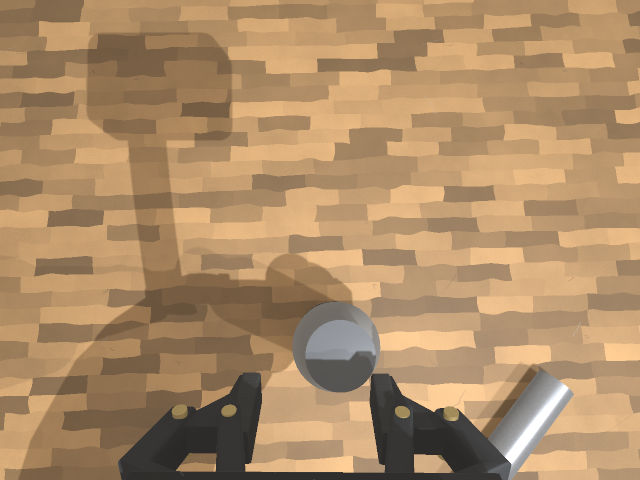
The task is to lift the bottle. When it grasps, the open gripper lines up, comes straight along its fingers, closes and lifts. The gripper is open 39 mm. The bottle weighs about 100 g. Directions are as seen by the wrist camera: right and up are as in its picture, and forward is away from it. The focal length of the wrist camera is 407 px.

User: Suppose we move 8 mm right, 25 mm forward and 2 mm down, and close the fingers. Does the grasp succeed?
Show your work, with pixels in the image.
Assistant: Open fingertips: (289, 369) and (382, 370)
Their height above the table: 107 mm
Way in: clear.
The fingers overlap it by 13 mm from their tips.
Width at the pads: 27 mm
Once gripped, the pads press on it about 10° from head-on.
Weight: about 100 g
Center of mass: (333, 340)
The pads can hold that.
Answer: Yes

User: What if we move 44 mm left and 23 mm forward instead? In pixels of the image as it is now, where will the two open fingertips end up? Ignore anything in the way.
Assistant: (164, 366) and (258, 367)

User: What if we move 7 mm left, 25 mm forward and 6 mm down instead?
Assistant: (254, 380) and (346, 381)

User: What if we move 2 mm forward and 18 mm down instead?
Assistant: (262, 434) and (369, 435)

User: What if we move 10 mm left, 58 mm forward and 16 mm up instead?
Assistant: (259, 313) and (336, 314)

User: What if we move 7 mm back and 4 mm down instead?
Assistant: (258, 408) and (372, 408)

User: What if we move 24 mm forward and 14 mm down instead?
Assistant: (269, 400) and (363, 401)

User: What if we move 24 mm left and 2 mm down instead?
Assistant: (194, 393) and (302, 394)
